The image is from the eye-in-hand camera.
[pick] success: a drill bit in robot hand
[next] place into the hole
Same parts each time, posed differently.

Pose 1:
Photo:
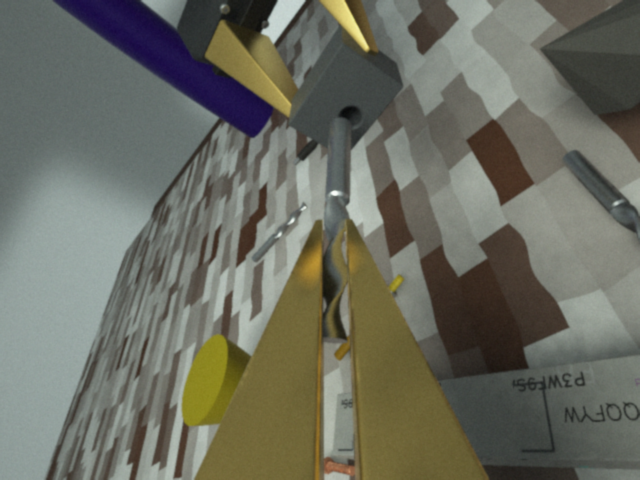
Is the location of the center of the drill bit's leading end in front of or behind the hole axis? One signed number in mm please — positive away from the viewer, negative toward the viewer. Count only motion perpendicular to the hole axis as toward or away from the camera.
-3.1
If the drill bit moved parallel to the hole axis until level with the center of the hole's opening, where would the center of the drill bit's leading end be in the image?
(340, 111)

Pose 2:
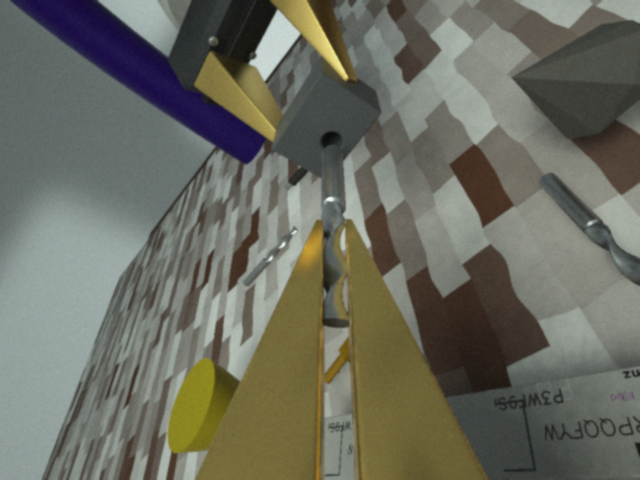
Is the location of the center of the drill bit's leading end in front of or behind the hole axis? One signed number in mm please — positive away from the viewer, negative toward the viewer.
0.0
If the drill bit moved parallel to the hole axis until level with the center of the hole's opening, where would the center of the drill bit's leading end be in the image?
(332, 142)

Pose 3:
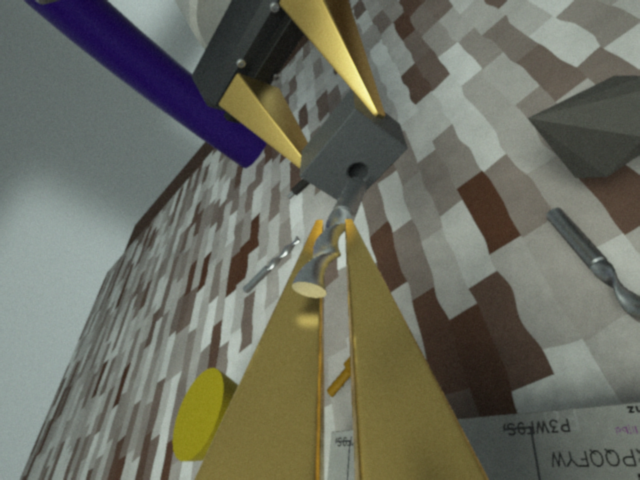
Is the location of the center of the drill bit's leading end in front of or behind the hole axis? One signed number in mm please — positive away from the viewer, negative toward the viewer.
-0.9
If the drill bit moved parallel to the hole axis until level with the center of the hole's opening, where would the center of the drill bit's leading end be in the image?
(355, 171)

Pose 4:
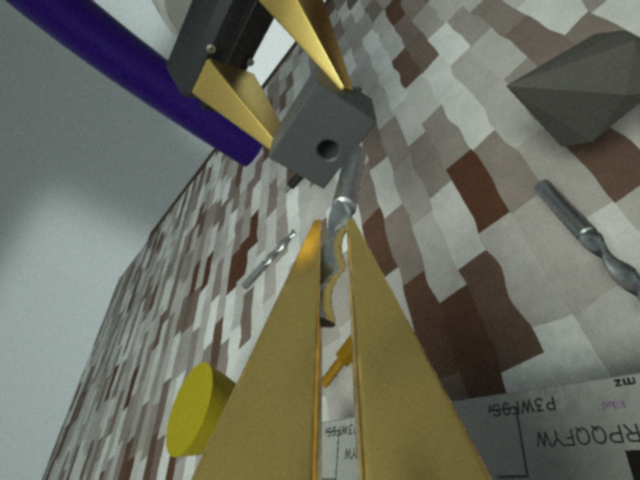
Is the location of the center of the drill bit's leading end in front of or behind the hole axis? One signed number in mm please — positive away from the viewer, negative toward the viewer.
-3.0
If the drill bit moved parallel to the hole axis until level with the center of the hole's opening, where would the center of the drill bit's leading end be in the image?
(354, 142)

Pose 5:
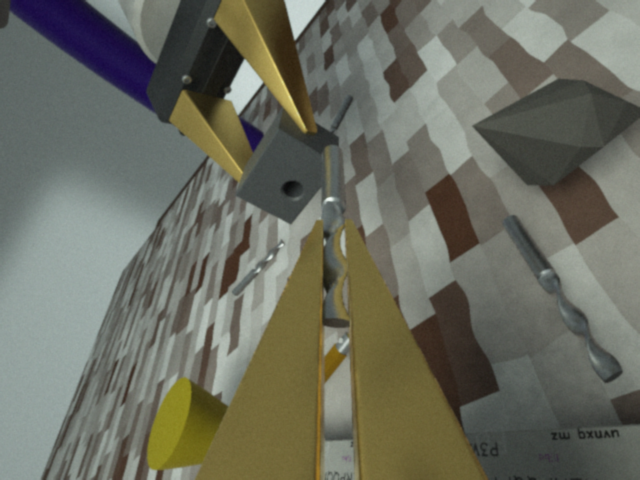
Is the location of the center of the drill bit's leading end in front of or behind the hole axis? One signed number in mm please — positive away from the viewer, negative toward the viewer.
-21.0
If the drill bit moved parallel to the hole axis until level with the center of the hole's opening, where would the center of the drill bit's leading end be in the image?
(332, 153)

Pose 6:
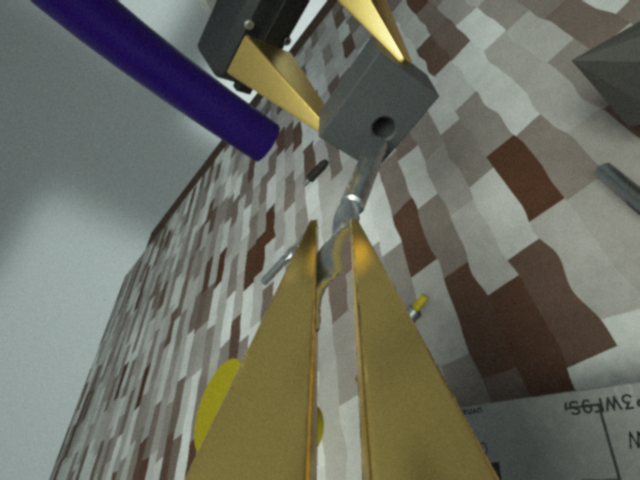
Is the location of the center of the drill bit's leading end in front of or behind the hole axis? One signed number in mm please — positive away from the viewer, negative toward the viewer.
3.0
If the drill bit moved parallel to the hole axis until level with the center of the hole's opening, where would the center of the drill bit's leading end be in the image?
(375, 138)

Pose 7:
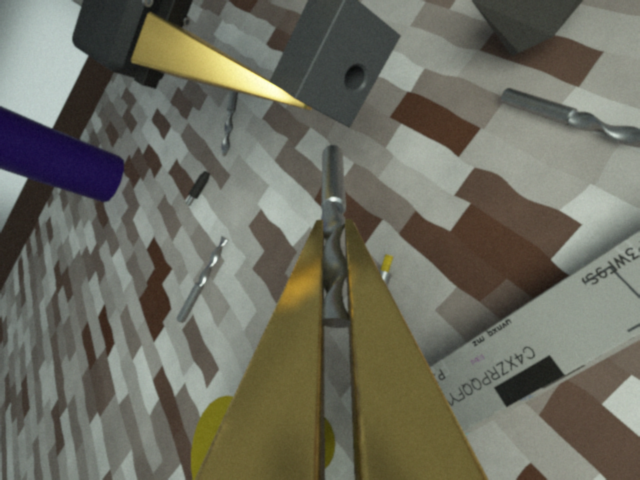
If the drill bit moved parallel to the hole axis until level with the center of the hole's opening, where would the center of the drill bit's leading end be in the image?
(328, 150)

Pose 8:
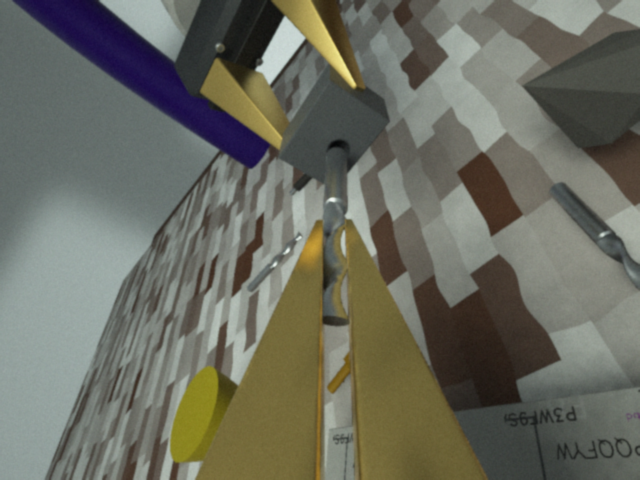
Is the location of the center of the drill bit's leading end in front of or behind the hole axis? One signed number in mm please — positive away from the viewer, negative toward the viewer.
-0.6
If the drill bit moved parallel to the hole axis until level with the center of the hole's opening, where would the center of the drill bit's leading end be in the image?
(336, 149)
